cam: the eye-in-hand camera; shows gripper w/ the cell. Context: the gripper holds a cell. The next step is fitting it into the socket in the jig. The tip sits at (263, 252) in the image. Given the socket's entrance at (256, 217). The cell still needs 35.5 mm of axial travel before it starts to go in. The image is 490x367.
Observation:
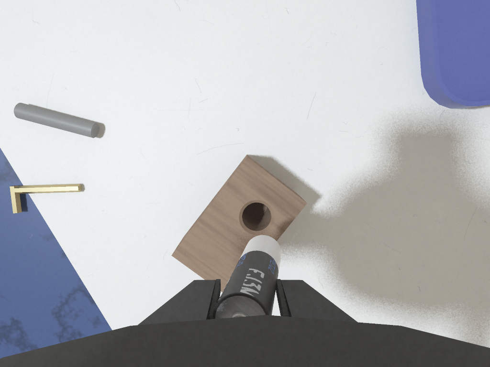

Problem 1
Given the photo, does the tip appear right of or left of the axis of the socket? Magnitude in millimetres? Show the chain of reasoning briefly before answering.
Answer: Tip at (263, 252), socket at (256, 217)
Gap along the axis ≈ 35.5 mm
Pushed straight in, it lands at (259, 228)
Its miss has a component of 2.7 px right
Scale that way ≈ 1.98 px/mm
Offset = 2.7 / 1.98 = 1.4 mm
=> right, 1.4 mm
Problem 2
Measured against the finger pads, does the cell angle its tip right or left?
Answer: right
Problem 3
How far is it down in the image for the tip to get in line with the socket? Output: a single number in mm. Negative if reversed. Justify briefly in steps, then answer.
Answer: Tip at (263, 252), socket at (256, 217)
Gap along the axis ≈ 35.5 mm
Pushed straight in, it lands at (259, 228)
Its miss has a component of 10.9 px down in the image
Scale that way ≈ 1.93 px/mm
Offset = 10.9 / 1.93 = 5.6 mm
=> -5.6
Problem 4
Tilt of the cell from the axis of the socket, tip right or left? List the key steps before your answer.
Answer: Tip at (263, 252)
30 mm back along its center line: (252, 285)
If it were straight, that would be at (269, 285)
The difference has a component of 16.5 px left
At about 3.29 px/mm, that's 16.5 / 3.29 = 5.0 mm
Its back end leans asin(5.0 / 30) = 10° that way, so its tip points right
=> right
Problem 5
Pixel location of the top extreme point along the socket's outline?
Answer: (256, 203)
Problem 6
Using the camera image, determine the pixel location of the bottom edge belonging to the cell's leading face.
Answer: (263, 269)
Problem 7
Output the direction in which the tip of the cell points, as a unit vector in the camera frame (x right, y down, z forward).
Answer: [0.17, -0.13, 0.98]
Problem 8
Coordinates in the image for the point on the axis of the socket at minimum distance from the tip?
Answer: (260, 238)
